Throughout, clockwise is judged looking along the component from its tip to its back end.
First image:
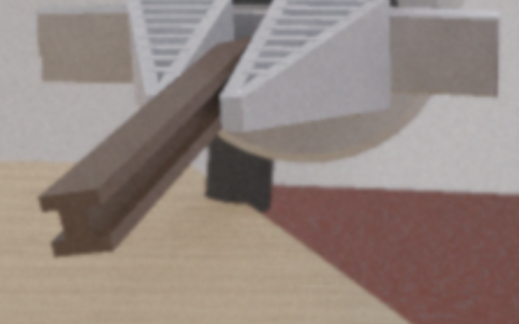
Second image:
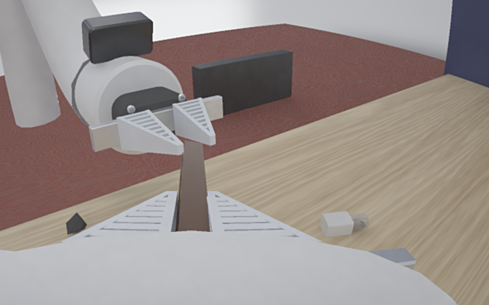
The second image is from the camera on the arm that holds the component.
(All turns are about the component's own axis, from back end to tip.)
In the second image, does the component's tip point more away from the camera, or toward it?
away
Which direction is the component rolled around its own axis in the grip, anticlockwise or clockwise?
anticlockwise
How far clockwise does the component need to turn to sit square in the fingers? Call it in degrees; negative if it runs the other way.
11
